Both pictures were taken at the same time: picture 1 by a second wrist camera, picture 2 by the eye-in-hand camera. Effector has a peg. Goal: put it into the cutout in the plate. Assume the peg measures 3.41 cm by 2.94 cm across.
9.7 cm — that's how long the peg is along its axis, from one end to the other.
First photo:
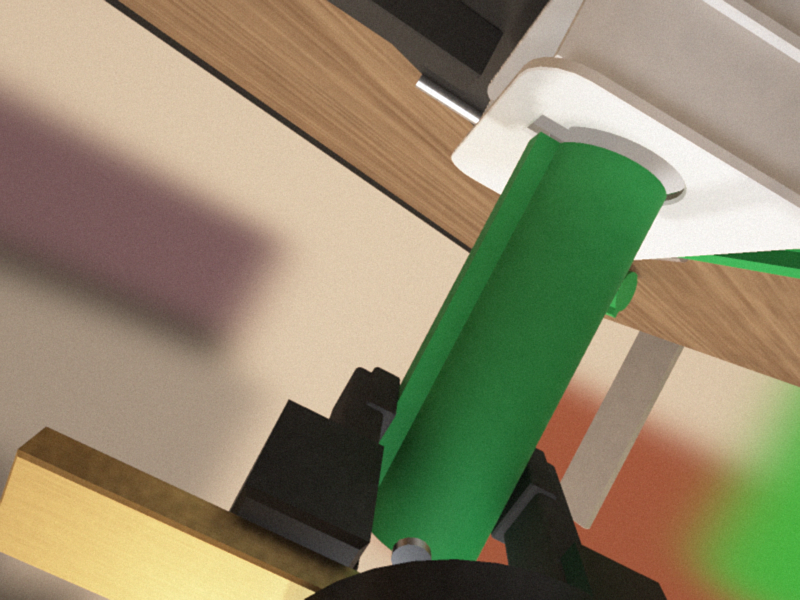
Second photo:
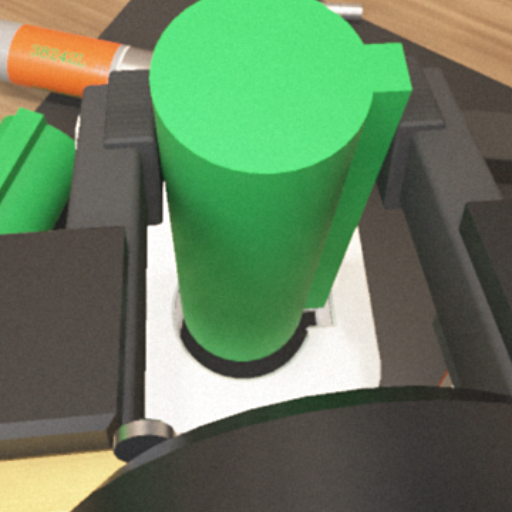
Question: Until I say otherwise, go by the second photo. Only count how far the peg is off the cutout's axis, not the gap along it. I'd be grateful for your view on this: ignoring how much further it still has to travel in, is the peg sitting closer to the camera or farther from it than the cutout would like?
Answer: farther
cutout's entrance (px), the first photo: [610, 168]
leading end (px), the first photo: [604, 176]
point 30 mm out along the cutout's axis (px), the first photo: [551, 281]
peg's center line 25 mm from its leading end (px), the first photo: [555, 268]
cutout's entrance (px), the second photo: [243, 307]
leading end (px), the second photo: [242, 298]
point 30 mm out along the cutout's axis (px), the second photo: [247, 264]
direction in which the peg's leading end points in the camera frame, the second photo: [-0.06, 0.52, 0.85]
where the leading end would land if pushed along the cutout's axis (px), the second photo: [242, 300]
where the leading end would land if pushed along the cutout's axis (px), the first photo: [607, 170]
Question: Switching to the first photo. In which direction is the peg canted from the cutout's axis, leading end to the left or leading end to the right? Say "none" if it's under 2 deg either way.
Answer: none
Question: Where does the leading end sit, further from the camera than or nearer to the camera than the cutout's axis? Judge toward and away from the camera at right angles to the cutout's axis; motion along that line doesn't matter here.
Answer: further
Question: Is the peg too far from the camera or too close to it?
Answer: Too far from the camera, by 1.6 mm.
